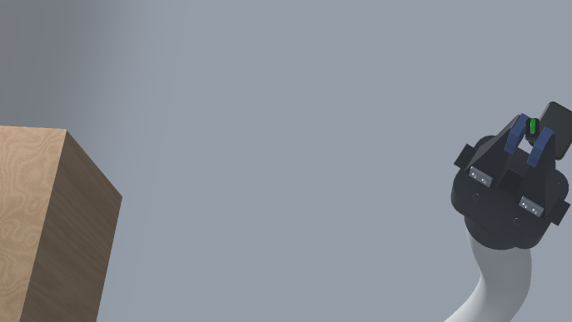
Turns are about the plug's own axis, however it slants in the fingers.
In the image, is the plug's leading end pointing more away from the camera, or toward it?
toward
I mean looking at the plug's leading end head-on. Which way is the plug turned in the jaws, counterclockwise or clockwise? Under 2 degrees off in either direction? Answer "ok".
counterclockwise
